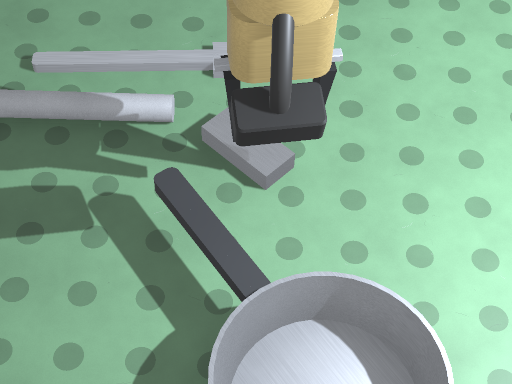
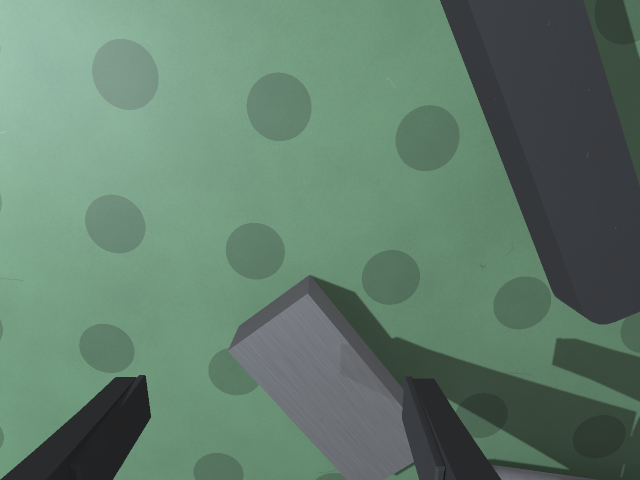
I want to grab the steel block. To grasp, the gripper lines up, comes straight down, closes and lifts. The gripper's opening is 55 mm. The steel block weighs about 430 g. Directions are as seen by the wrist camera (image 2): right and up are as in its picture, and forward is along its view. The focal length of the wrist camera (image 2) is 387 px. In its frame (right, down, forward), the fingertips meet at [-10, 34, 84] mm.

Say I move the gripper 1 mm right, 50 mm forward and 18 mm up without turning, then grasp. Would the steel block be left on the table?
Yes.

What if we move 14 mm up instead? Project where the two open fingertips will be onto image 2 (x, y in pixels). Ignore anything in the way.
[149, 330] and [402, 331]

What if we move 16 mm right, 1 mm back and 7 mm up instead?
[220, 366] and [476, 367]
